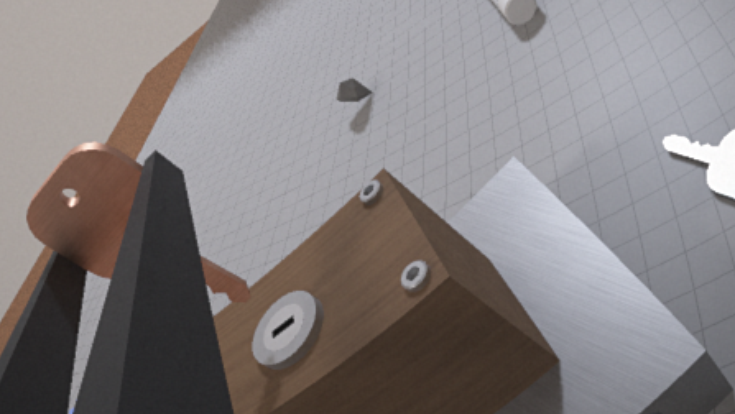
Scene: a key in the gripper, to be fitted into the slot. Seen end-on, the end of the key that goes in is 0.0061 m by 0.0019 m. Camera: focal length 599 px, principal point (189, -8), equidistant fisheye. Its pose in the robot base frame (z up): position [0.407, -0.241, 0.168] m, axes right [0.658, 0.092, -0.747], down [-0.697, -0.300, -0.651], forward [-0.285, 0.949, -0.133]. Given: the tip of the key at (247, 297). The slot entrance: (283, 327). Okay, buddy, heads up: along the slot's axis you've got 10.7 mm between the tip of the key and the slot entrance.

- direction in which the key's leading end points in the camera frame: [0.79, 0.59, 0.15]
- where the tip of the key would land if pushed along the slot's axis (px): (281, 318)
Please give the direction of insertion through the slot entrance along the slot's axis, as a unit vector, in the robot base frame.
[0.00, 0.00, -1.00]
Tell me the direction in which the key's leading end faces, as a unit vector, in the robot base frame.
[0.07, 0.03, -1.00]
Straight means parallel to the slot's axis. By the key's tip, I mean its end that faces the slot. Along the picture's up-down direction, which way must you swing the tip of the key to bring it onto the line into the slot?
Downward
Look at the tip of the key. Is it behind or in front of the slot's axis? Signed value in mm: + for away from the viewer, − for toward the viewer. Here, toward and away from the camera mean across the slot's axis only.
2.5
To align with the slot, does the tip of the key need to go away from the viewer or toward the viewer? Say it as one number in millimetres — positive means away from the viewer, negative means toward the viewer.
-2.5
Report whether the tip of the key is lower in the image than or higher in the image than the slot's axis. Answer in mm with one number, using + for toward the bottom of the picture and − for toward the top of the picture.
-1.4
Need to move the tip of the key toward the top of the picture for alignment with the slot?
no
